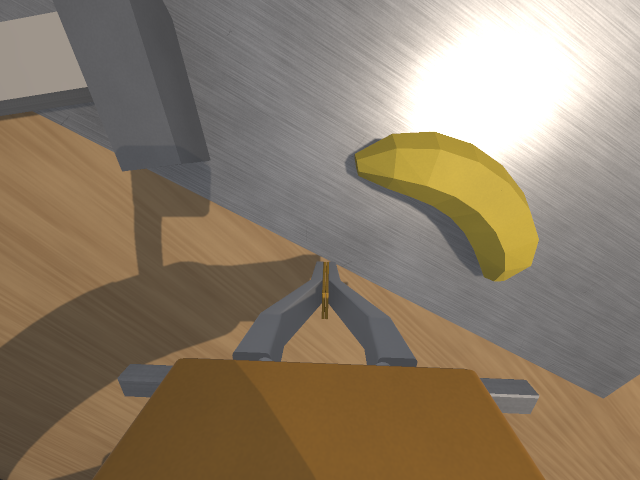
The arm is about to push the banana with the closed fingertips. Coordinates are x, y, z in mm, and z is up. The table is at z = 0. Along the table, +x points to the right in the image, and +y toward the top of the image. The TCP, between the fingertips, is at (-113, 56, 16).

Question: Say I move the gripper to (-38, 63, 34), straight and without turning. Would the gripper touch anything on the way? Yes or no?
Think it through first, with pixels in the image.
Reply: Path of the gripper's tip: (325, 272) to (472, 280)
Height above the table: 16 mm to 34 mm
Nothing is in the way.
Answer: No

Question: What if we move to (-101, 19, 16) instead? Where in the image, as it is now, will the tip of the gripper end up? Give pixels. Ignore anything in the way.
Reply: (343, 321)

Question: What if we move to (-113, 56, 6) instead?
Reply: (326, 264)
